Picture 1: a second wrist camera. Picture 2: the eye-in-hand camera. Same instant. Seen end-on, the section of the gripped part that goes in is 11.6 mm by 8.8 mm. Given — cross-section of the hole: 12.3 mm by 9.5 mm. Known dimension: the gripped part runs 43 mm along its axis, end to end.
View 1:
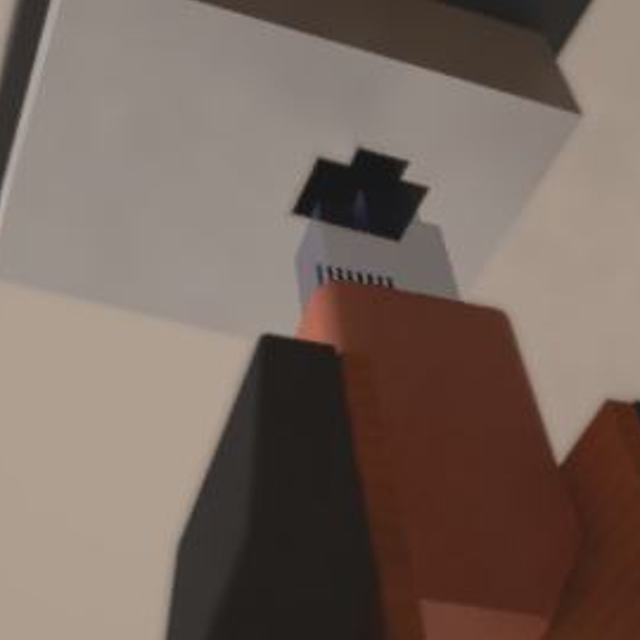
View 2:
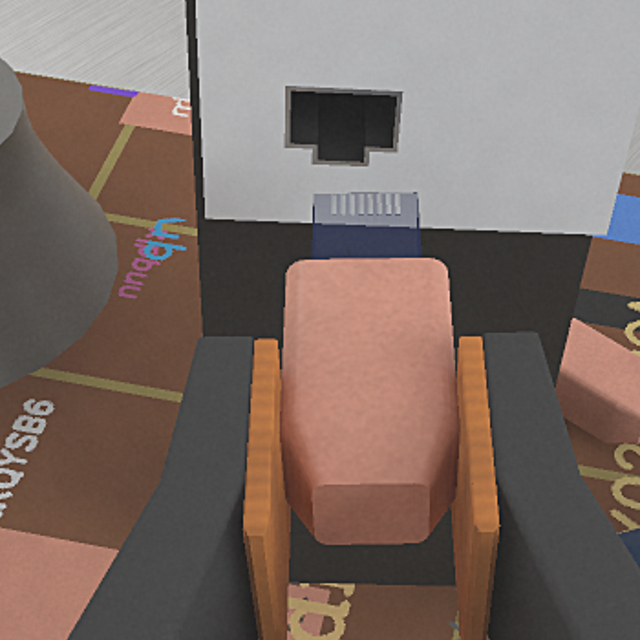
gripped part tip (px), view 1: (365, 240)
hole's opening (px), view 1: (359, 200)
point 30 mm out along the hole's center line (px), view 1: (403, 410)
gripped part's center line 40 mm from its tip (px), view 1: (441, 606)
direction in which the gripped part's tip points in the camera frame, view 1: [0.01, -0.70, 0.71]
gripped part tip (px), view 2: (366, 215)
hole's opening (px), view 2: (342, 119)
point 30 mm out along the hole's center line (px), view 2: (342, 292)
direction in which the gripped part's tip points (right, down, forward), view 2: [-0.02, -0.76, 0.65]
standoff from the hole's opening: 12.6 mm
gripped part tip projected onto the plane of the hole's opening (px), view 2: (364, 148)
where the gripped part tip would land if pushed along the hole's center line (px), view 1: (349, 163)
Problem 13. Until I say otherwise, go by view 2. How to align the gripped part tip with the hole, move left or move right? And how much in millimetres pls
left, 2.6 mm
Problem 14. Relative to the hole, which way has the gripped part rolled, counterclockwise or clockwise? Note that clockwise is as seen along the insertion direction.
counterclockwise
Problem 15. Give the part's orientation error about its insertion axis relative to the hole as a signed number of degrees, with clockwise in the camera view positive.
-4.1°
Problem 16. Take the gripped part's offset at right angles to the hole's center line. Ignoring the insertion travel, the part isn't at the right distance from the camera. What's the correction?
Bring it closer to the camera.
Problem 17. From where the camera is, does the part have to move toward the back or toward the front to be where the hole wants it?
front
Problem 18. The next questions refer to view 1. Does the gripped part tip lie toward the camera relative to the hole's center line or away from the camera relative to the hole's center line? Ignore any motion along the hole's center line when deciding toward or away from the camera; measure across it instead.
toward
